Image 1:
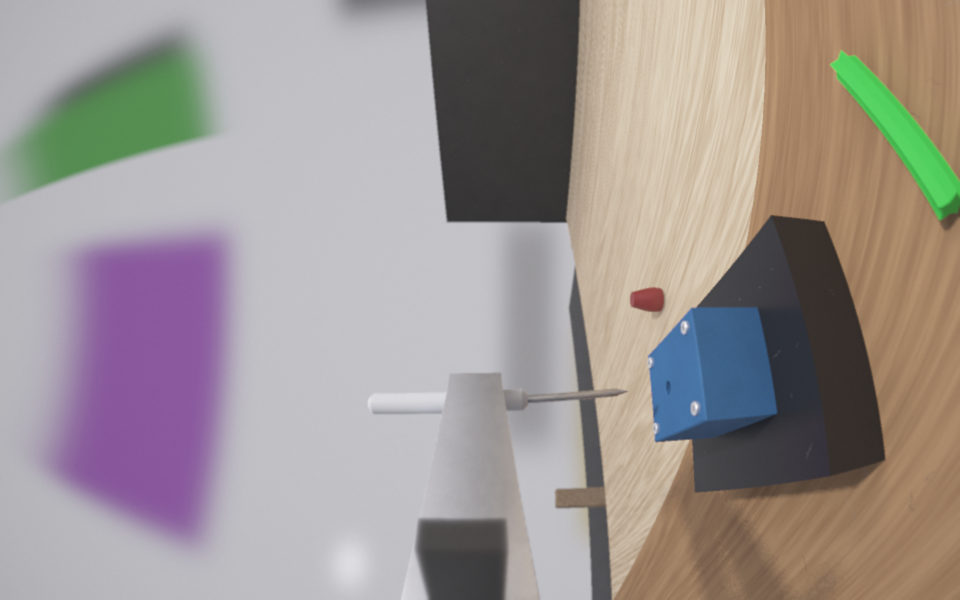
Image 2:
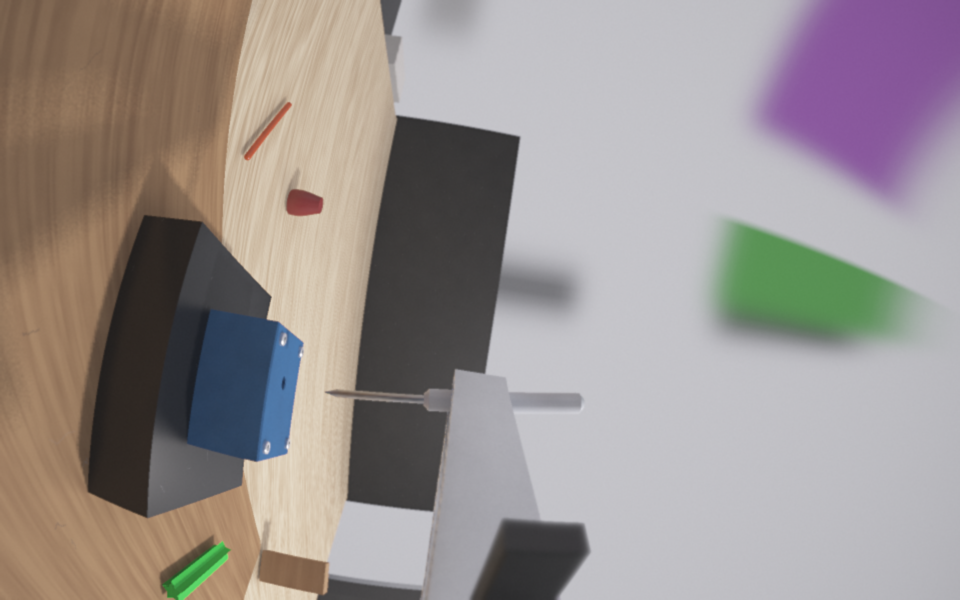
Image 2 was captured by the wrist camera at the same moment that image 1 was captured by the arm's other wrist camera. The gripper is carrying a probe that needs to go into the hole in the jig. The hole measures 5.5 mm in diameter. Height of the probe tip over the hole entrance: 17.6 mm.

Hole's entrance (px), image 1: (667, 388)
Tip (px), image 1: (627, 391)
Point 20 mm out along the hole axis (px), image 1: (621, 389)
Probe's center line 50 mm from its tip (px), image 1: (501, 400)
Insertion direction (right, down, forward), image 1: [1.00, 0.01, -0.07]
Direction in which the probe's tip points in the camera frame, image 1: [0.99, -0.07, -0.11]
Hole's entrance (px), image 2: (284, 382)
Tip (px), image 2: (324, 392)
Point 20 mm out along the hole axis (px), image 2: (330, 391)
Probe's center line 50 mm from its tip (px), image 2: (450, 400)
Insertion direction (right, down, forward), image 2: [-0.98, -0.14, -0.14]
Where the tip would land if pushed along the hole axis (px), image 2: (283, 384)
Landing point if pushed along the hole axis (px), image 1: (668, 389)

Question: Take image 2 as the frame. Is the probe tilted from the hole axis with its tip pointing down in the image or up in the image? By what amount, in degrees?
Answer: Down, 4°

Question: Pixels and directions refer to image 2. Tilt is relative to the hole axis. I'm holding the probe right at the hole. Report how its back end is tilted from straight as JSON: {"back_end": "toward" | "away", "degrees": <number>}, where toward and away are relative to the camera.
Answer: {"back_end": "toward", "degrees": 3}

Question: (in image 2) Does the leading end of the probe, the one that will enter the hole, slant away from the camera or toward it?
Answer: away

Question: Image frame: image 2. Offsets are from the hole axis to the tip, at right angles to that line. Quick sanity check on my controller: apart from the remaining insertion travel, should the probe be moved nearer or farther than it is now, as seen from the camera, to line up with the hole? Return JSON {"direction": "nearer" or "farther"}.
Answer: {"direction": "farther"}

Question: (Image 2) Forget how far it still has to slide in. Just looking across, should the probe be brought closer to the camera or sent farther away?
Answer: farther away

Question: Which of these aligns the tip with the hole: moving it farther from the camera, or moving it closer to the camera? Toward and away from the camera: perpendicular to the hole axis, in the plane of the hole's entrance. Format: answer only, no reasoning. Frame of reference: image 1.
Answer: Farther
